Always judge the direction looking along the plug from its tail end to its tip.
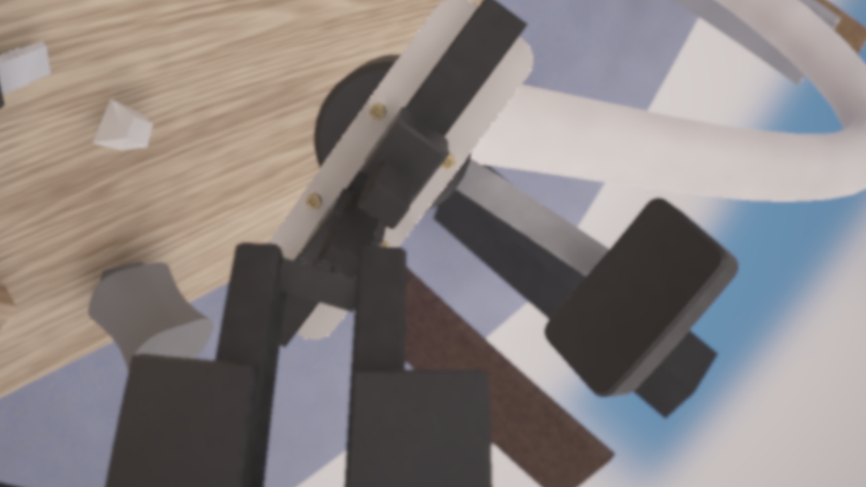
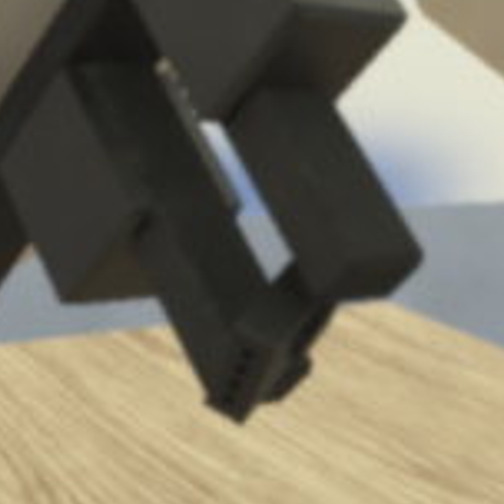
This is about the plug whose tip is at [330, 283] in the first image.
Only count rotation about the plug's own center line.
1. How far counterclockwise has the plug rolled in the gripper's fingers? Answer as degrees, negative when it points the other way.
-15
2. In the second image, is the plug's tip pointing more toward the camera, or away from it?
toward
